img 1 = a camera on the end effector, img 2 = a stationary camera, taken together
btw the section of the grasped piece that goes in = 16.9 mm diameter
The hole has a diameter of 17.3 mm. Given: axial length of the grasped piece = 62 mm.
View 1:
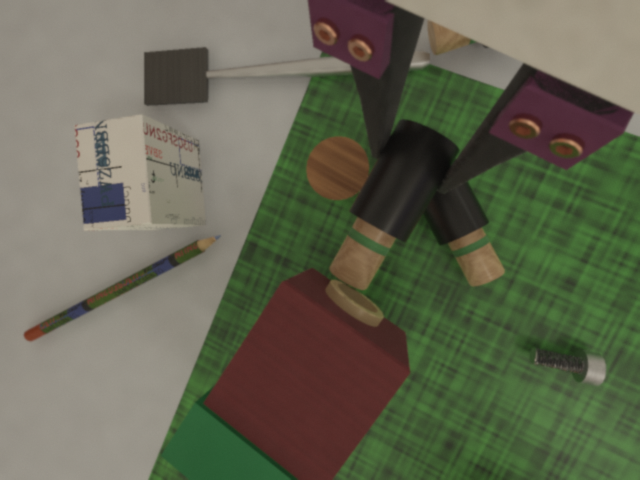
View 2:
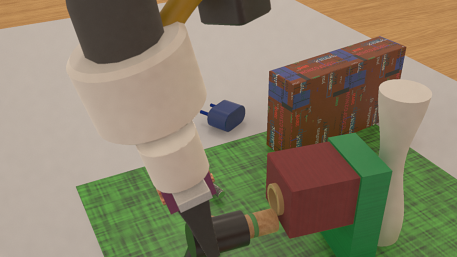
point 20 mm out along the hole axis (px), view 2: (246, 205)
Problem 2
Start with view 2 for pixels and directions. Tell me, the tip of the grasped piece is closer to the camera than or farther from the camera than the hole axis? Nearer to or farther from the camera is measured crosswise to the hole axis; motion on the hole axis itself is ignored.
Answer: farther
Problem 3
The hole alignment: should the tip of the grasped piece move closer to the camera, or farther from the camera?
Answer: closer
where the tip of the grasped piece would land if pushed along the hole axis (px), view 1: (345, 281)
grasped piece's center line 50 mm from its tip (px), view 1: (411, 166)
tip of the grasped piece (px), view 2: (274, 219)
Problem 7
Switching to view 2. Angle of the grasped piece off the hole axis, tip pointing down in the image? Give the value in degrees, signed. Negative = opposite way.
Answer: -2
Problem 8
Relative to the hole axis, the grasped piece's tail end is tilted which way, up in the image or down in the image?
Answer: down
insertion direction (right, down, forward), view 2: [0.96, -0.16, 0.25]
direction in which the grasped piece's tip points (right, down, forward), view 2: [0.93, -0.18, 0.32]
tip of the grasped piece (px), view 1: (347, 279)
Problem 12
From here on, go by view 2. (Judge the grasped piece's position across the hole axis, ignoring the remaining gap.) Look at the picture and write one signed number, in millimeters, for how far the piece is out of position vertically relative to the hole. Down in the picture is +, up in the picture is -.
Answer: +13.9 mm
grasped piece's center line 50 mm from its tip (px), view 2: (207, 237)
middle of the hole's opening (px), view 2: (272, 199)
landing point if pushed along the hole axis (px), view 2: (275, 219)
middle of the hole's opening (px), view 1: (357, 297)
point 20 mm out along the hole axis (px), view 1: (388, 252)
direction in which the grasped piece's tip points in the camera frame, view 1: [-0.47, 0.87, 0.15]
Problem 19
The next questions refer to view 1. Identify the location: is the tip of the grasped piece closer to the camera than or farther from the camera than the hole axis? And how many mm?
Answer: farther, 12.3 mm
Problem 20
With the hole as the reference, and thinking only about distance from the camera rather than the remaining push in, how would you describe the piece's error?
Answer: Further from the camera than the target
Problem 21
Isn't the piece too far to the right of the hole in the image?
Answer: No
